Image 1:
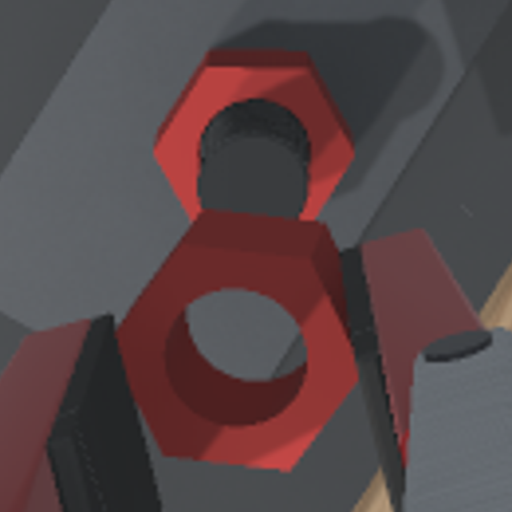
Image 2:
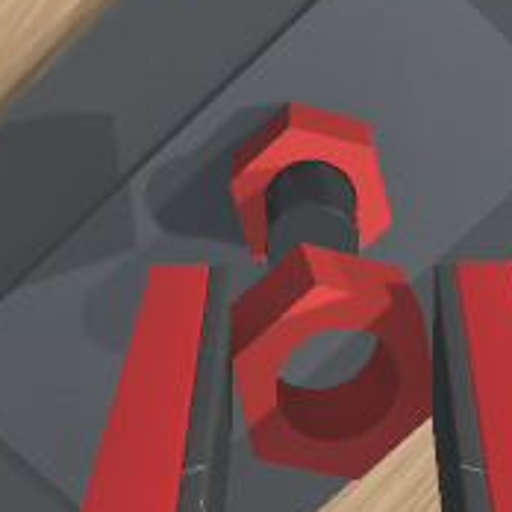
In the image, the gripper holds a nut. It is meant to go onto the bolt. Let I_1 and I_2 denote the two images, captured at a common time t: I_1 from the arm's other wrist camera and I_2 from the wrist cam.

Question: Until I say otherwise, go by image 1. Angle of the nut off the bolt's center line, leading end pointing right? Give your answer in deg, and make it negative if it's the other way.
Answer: +9
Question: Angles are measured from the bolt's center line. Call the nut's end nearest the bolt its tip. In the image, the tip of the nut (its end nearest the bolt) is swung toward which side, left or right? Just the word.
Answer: right
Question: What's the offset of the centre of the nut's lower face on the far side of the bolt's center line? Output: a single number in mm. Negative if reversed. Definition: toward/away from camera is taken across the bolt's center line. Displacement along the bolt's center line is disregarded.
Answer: +3.7
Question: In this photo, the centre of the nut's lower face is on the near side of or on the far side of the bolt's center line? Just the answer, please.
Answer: Far side
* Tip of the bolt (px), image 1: [253, 188]
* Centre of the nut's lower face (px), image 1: [255, 315]
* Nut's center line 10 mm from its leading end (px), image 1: [236, 357]
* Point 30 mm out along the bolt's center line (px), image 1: [250, 277]
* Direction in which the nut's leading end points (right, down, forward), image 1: [0.02, -0.14, 0.99]
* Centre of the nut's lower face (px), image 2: [320, 335]
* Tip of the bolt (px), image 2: [312, 248]
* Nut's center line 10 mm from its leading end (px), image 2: [337, 383]
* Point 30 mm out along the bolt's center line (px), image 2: [316, 369]
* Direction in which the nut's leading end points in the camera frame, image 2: [-0.18, -0.22, 0.96]
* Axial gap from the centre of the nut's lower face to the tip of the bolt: 29.6 mm
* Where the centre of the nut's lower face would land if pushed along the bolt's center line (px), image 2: [315, 220]
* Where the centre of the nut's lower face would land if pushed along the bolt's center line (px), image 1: [257, 222]
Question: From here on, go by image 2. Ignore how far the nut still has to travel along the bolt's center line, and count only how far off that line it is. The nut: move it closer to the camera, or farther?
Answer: Farther
